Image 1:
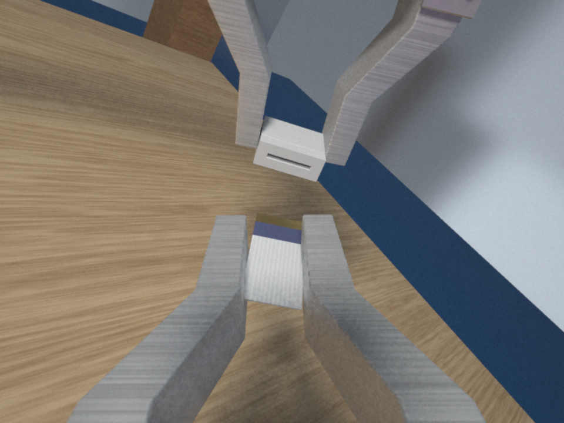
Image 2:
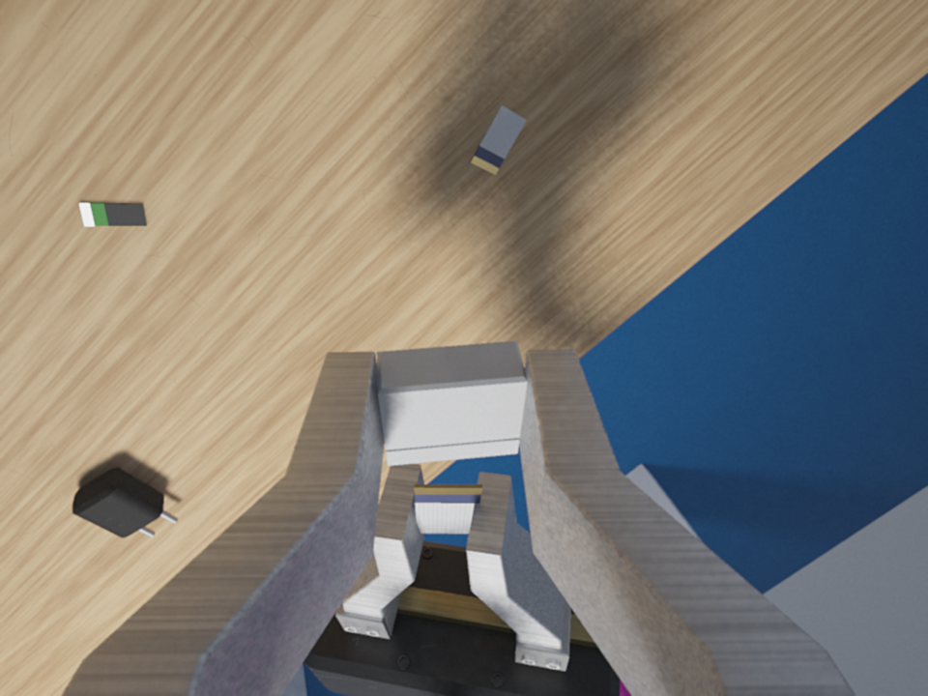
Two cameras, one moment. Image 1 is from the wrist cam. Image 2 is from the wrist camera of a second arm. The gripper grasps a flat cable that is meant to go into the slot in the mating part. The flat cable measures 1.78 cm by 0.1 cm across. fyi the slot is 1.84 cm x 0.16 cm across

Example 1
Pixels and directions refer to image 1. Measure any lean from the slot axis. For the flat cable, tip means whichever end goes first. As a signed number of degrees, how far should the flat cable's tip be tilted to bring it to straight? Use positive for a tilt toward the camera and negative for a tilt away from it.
-6°

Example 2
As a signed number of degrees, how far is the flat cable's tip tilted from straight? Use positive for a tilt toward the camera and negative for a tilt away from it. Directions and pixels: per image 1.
+6°

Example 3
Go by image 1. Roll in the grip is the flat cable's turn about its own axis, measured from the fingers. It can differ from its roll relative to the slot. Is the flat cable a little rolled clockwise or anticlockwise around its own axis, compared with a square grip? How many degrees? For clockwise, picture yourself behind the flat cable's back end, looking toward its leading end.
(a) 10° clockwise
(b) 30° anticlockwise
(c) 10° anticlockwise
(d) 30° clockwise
a

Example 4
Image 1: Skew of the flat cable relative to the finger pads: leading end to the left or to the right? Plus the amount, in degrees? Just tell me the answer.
Right, 6°

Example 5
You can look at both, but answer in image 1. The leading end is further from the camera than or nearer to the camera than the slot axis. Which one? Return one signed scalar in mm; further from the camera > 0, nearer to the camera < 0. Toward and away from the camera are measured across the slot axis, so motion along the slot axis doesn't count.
5.5

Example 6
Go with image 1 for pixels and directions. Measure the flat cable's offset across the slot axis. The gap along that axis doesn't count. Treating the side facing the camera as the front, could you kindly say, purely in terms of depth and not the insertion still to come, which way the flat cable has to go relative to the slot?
Toward the front

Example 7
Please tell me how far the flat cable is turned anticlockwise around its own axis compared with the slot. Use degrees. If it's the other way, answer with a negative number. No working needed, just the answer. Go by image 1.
6

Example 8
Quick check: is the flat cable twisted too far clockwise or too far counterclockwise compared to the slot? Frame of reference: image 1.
counterclockwise

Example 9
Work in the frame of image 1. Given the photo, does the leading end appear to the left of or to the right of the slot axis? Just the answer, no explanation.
Left

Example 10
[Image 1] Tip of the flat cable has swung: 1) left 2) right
2

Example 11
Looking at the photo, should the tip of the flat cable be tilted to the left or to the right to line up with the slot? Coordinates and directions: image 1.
To the left.
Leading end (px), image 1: (281, 218)
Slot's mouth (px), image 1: (289, 162)
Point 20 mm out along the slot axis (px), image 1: (287, 191)
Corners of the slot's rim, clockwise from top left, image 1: (267, 153), (311, 166), (309, 170), (266, 157)
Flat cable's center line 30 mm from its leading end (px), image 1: (272, 293)
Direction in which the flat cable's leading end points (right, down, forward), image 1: [0.11, -0.71, 0.70]
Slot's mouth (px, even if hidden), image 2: (450, 438)
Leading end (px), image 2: (448, 486)
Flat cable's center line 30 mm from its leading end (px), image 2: (446, 528)
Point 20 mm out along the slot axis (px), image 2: (450, 486)
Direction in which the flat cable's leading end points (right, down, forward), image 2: [0.02, -0.62, -0.79]
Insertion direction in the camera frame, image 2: [0.00, -0.70, -0.71]
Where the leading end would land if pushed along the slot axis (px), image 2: (448, 417)
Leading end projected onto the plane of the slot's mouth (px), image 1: (285, 173)

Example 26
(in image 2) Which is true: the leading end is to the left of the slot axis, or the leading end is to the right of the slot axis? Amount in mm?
Left, 0.5 mm

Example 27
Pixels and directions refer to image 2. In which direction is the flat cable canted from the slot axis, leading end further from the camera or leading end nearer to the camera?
Nearer

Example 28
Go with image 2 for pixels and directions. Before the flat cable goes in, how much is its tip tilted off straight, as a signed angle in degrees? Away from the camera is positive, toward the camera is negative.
-6°
